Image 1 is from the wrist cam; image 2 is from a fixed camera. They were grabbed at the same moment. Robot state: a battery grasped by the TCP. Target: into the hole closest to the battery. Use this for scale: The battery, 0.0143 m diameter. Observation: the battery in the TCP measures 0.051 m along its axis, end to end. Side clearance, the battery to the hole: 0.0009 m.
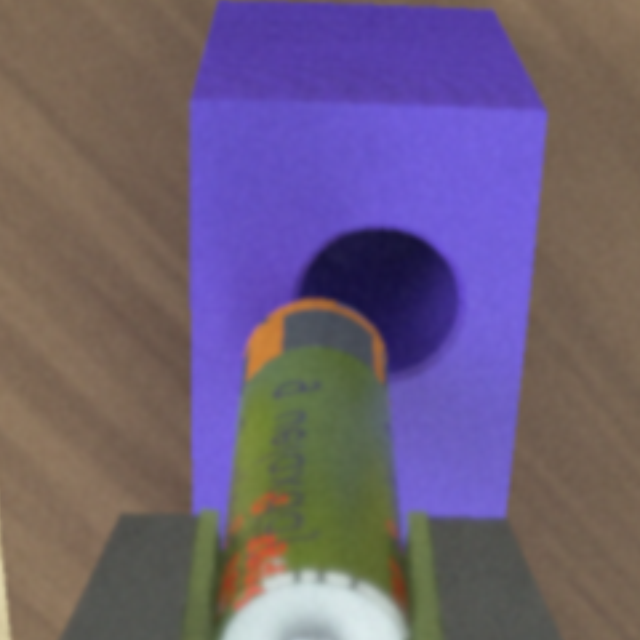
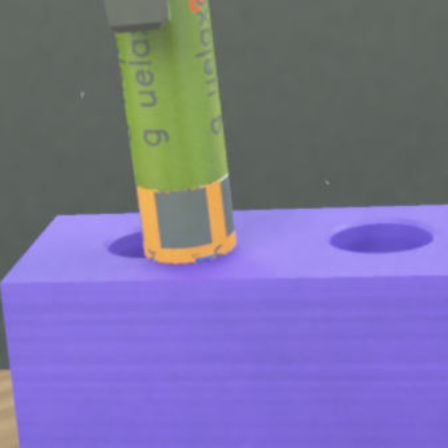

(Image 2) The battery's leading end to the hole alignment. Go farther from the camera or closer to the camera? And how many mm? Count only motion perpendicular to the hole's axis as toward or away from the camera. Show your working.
Image 2: tip at x=190, y=249, hole at x=157, y=240
Image 1: tip at x=314, y=364, hole at x=379, y=305
Let g be the gap along the axis, d the offset away from image 2's camera, and s the offset to the right in image 2
s ≈ 5.1 mm
In image 2 it looks -1.9 mm out along the axis: 0.95 g + 0.31 d = -1.9
In image 1 it looks -7.0 mm across the axis (right is positive): 1.0 d + 0.06 s = -7.0
Solving: g = 0.4 mm, d = -7.3 mm
Answer: Farther, 7.3 mm
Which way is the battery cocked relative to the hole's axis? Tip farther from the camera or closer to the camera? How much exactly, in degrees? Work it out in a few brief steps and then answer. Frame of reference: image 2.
If it were straight, the battery would be seen about 71° from end-on
It's seen about 71° from end-on
Its tail end leans 71 - 71 = 0°
Answer: 0°
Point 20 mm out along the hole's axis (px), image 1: x=389, y=401
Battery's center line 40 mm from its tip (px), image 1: x=312, y=582
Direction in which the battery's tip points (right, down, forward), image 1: [0.00, -0.44, 0.90]
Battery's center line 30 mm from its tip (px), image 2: x=167, y=60
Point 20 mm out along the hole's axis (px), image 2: x=146, y=119
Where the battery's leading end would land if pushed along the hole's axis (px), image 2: x=190, y=251
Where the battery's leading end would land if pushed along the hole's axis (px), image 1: x=314, y=362
